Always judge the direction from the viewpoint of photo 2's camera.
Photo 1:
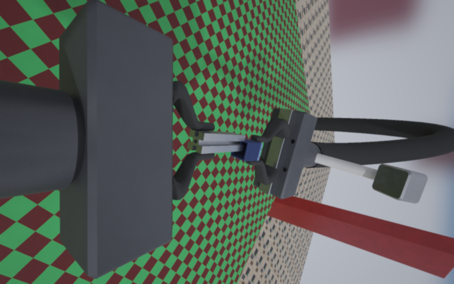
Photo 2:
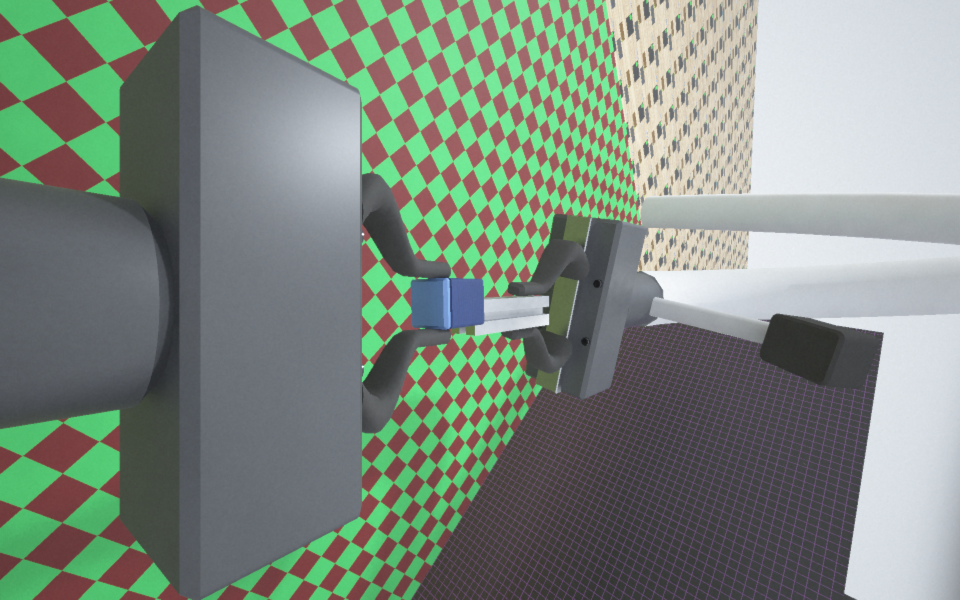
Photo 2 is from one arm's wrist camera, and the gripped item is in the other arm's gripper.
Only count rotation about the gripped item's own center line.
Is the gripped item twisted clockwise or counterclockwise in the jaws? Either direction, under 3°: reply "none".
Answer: Counterclockwise

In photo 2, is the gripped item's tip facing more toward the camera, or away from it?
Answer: Toward

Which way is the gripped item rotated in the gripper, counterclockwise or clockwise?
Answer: Counterclockwise
